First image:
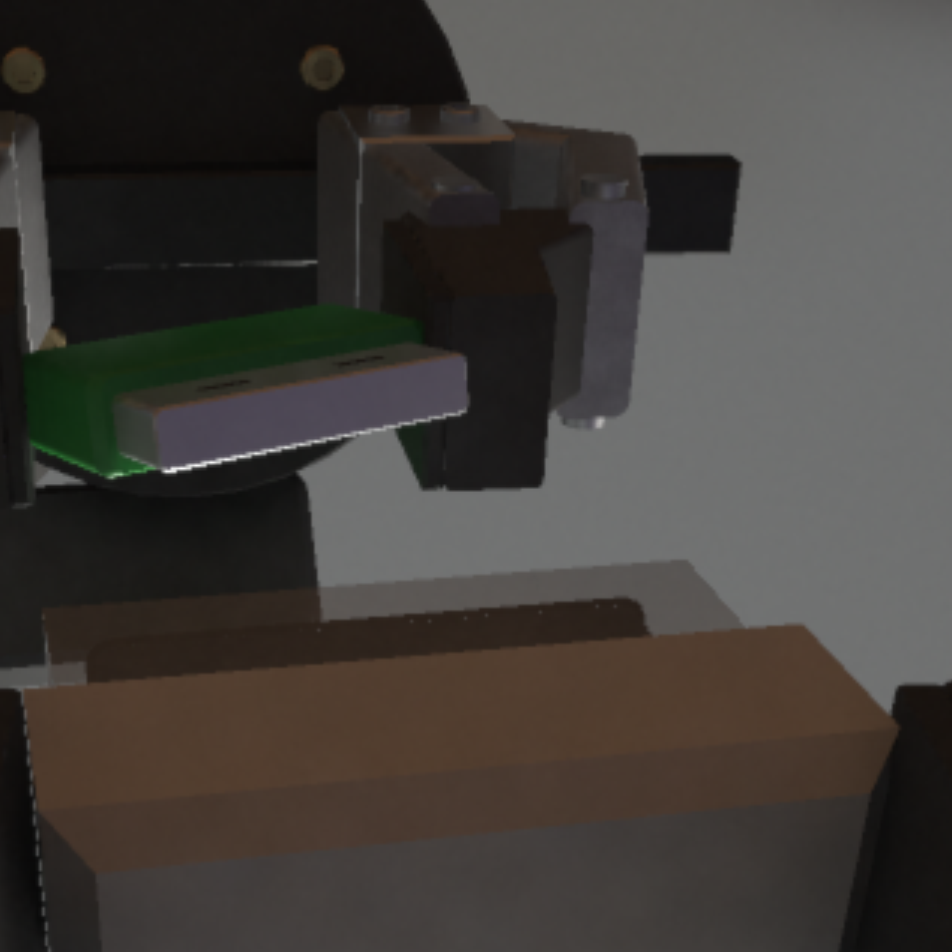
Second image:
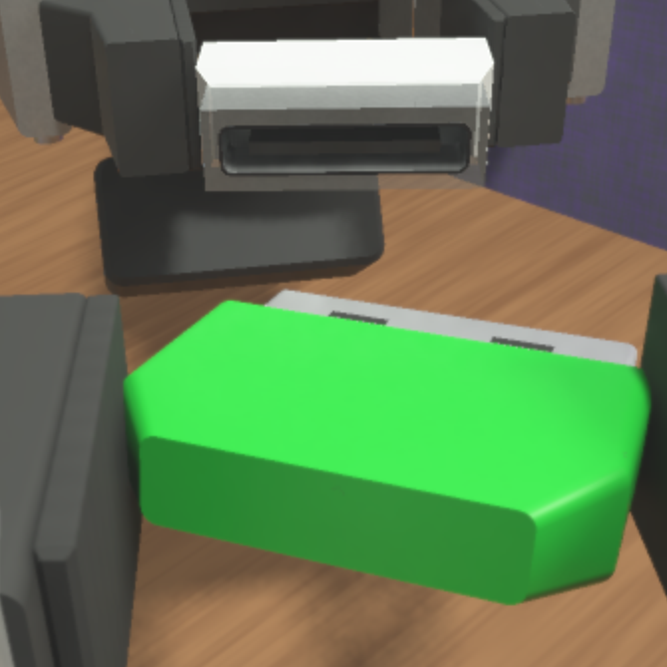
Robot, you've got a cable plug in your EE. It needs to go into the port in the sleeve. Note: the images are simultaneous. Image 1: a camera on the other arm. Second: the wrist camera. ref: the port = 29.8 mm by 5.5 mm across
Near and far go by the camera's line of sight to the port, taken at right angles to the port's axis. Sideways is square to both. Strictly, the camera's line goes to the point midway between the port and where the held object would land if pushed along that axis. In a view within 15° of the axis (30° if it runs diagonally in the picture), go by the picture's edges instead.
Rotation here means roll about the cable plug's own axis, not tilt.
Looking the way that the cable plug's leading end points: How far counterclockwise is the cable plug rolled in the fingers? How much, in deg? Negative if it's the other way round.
-4
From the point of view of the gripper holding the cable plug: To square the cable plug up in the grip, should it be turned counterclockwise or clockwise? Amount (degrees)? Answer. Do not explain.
counterclockwise, 4°
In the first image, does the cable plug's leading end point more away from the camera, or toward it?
toward
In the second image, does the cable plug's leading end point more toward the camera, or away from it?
away
